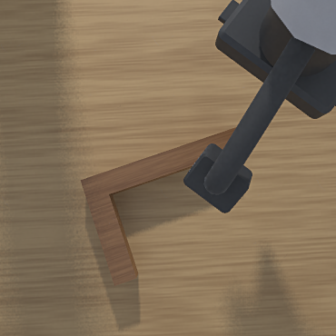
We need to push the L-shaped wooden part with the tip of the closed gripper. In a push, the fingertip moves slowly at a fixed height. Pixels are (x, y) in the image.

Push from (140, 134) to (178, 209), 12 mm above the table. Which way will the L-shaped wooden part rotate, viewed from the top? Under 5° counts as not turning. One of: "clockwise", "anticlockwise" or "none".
clockwise
